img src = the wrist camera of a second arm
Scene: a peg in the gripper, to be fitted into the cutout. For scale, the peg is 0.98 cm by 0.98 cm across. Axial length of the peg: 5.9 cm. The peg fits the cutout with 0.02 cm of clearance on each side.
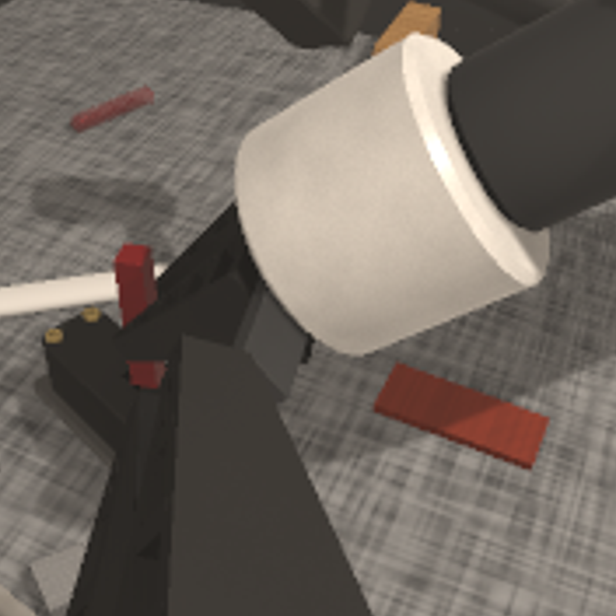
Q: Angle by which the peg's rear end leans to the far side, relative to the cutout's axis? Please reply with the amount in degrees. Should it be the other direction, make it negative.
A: 0

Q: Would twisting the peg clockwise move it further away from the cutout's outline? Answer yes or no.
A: No

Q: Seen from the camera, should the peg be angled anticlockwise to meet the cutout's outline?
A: No

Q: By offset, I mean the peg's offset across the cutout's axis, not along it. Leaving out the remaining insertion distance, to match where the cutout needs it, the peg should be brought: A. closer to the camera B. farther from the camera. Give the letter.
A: B

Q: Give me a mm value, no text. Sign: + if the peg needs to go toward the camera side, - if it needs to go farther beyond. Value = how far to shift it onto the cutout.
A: -3

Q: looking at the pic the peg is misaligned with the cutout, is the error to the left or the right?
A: to the right

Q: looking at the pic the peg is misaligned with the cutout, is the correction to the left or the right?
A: to the left

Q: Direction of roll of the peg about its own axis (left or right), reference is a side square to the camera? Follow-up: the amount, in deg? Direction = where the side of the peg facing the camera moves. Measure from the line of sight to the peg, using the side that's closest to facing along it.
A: Unclear from this view: somewhere between 42° left and 1° right. I'd look again from closer, or from another side.

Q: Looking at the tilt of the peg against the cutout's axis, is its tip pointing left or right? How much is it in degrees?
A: 1° right
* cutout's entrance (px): [140, 376]
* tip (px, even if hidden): [148, 378]
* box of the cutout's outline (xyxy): [121, 362, 159, 390]
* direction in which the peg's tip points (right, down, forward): [0.07, 0.70, 0.71]
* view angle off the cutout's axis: 44°
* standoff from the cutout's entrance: 2 mm
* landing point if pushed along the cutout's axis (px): [149, 381]
